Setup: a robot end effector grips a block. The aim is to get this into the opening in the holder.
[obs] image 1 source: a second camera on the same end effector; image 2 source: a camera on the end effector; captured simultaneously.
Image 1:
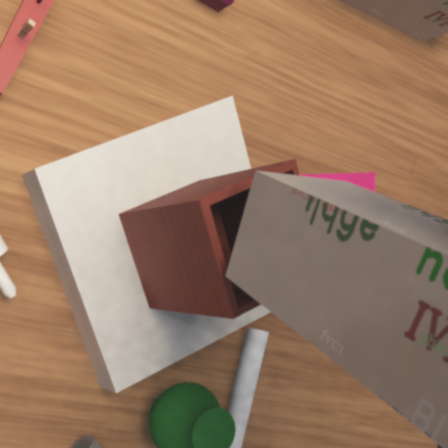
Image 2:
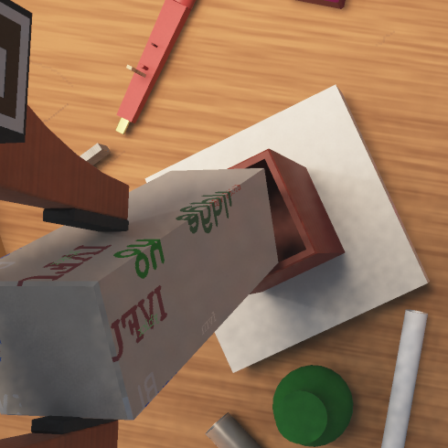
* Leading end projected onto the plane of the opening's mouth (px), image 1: [262, 230]
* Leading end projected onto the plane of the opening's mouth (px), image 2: [236, 217]
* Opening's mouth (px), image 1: [265, 238]
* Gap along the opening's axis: 7.7 mm

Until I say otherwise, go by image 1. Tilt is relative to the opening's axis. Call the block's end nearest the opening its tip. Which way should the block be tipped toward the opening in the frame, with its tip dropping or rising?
dropping
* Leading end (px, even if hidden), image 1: [284, 228]

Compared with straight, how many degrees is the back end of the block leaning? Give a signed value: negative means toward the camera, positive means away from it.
-8°

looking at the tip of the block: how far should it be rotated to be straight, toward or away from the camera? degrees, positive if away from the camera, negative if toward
-8°

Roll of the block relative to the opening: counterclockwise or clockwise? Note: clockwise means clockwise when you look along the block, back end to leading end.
Clockwise

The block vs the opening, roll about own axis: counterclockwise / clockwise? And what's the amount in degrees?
24° clockwise
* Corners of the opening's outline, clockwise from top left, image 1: [209, 205], [292, 169], [316, 268], [238, 308]
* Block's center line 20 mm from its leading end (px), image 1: [337, 258]
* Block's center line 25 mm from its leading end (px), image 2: [178, 252]
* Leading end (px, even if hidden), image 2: [226, 216]
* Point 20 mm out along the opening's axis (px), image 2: [213, 222]

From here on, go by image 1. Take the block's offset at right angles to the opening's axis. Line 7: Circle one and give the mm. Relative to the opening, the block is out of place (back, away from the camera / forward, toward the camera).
Forward, toward the camera, 1.0 mm

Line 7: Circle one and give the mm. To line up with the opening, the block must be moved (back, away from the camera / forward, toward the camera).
Back, away from the camera, 1.0 mm
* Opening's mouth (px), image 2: [241, 225]

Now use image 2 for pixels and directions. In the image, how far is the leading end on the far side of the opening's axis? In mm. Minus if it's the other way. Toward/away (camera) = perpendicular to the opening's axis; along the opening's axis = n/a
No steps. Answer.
1.5
